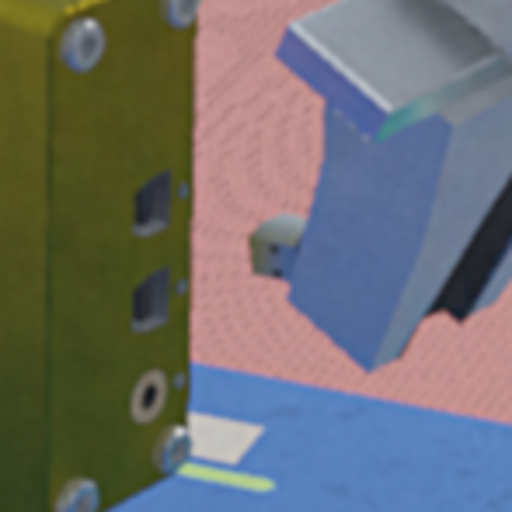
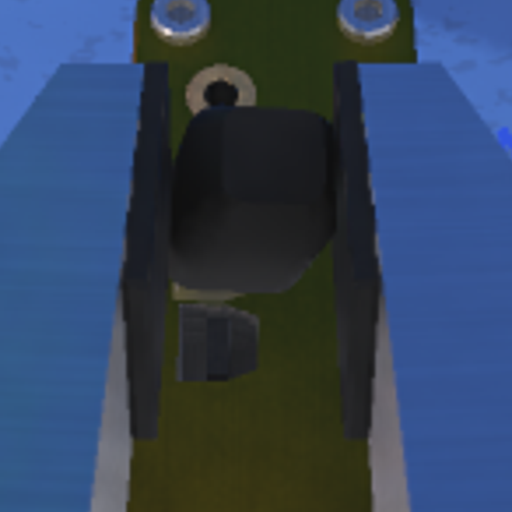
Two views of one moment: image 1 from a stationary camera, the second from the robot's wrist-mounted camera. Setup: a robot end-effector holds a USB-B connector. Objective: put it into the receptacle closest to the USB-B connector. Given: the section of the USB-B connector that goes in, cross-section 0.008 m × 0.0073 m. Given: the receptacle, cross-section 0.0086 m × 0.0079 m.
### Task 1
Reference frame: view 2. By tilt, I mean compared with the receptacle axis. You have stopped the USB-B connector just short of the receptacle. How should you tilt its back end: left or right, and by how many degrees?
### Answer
Left, 8°
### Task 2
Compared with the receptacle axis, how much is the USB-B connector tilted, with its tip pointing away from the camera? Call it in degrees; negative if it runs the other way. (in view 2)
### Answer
11
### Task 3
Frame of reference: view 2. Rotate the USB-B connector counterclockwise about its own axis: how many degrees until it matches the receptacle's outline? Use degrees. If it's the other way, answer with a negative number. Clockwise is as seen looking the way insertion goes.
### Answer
0
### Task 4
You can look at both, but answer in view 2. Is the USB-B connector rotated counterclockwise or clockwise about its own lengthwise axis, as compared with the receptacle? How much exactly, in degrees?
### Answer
0°
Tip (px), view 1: (267, 247)
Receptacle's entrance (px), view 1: (152, 205)
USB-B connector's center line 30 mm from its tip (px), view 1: (421, 281)
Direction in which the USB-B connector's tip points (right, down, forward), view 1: [-0.64, -0.05, 0.77]
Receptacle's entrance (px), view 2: (217, 342)
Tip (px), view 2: (214, 260)
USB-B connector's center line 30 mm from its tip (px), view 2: (266, 169)
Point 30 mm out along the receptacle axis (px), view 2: (211, 217)
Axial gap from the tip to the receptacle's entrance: 20 mm
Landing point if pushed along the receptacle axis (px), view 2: (217, 340)
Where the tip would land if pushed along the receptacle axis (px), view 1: (152, 207)
